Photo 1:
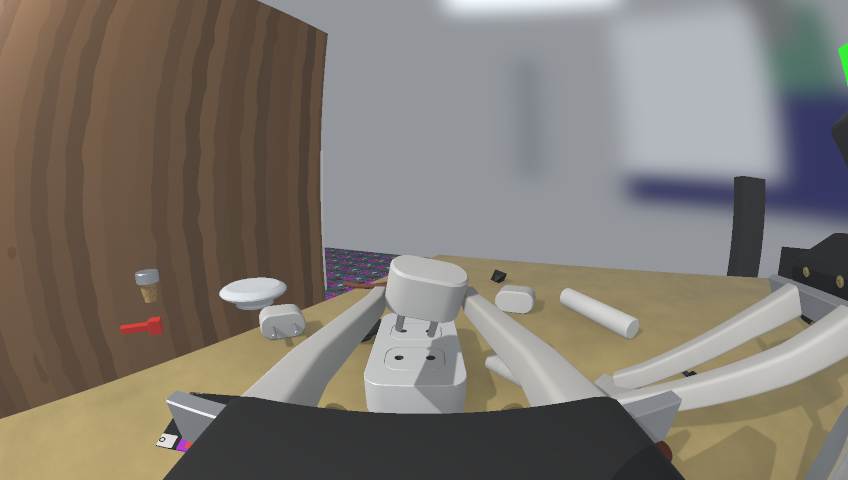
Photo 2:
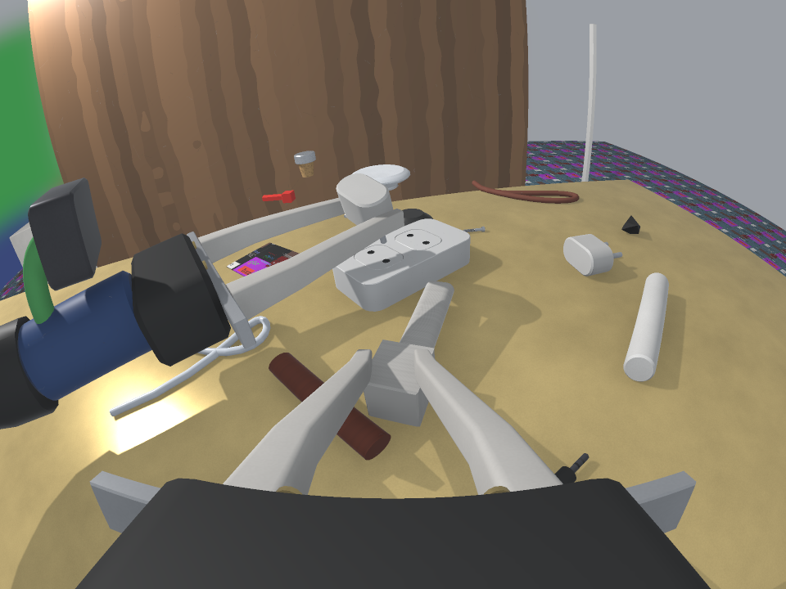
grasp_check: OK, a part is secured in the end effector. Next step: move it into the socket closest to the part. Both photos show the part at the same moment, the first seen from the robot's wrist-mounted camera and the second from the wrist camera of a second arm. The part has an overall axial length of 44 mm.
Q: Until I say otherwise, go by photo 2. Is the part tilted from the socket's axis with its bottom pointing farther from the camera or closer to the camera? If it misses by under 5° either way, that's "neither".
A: farther
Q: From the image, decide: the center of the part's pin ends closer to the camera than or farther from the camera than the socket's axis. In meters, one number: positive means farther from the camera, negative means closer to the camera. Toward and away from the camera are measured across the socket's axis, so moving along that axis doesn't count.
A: -0.0002
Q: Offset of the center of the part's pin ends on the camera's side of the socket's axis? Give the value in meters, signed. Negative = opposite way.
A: 0.0002
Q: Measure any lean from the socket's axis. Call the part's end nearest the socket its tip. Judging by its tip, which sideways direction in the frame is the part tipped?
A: Right
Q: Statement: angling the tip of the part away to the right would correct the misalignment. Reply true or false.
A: false
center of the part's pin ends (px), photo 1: [414, 332]
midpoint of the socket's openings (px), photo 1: [414, 357]
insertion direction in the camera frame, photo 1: [0.00, 0.99, 0.14]
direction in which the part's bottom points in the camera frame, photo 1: [-0.20, 0.89, 0.41]
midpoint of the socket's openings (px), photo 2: [378, 256]
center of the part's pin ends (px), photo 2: [375, 235]
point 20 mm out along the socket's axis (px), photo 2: [375, 231]
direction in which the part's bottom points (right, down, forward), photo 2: [0.17, 0.57, 0.80]
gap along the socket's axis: 0.0171 m
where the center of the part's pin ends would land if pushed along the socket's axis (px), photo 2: [378, 256]
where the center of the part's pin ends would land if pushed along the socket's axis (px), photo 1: [414, 358]
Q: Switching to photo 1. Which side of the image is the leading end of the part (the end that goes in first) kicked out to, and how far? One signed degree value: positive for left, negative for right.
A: 11°
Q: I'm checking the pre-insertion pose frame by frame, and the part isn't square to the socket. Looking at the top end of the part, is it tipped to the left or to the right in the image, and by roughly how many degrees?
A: To the right, about 11°
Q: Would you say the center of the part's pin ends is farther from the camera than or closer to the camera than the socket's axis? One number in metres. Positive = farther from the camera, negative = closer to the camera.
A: -0.0003
